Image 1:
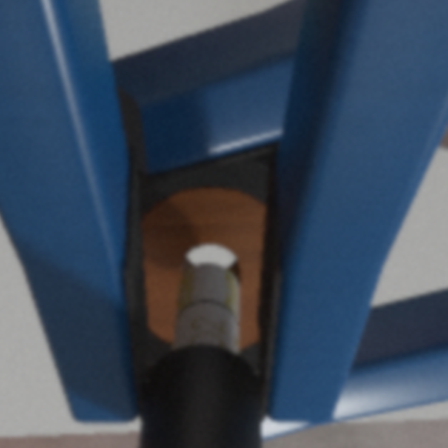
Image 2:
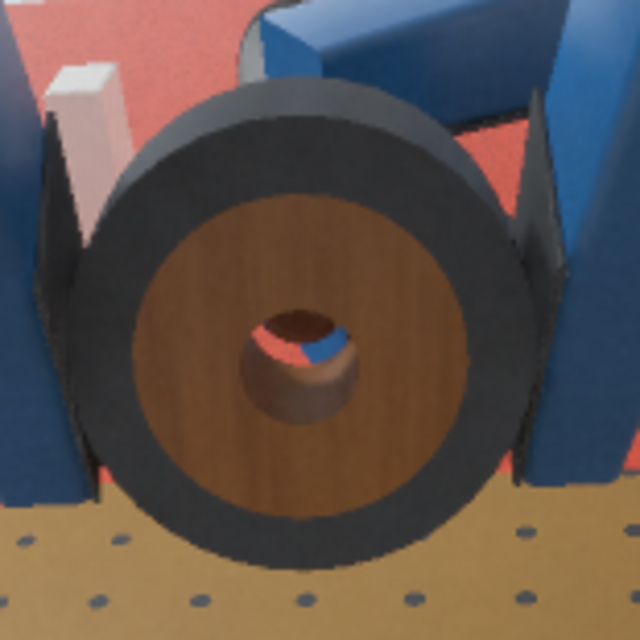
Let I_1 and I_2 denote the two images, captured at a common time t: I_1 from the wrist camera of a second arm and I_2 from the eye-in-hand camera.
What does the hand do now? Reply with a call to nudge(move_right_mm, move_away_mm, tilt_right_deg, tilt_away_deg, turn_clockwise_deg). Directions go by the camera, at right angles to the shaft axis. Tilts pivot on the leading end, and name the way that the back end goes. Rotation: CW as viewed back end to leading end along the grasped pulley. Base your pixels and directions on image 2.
nudge(0.0, 0.2, 2, 0, 0)
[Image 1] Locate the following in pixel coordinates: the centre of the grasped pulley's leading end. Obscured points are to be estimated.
(210, 276)
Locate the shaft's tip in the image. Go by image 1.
(208, 286)
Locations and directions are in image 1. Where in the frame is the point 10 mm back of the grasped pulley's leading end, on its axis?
(211, 249)
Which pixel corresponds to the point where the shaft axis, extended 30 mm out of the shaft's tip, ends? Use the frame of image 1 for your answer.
(212, 203)
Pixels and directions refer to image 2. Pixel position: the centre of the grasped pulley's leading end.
(302, 312)
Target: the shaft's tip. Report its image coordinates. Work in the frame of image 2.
(302, 301)
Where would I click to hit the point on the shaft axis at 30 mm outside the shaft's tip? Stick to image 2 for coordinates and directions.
(307, 445)
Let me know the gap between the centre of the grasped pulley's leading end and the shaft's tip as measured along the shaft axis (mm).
3.2
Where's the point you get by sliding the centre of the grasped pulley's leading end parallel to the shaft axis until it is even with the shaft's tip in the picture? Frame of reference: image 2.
(301, 299)
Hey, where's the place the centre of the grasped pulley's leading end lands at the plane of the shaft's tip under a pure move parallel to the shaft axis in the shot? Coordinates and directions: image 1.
(209, 286)
